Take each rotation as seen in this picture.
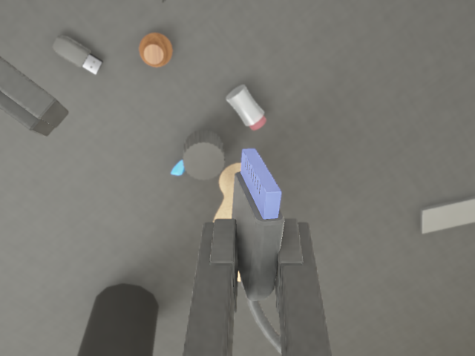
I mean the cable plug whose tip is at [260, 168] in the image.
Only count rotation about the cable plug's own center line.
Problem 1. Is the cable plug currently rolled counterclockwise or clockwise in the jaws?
Counterclockwise
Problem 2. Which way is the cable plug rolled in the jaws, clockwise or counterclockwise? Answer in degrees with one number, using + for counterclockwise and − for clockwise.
15
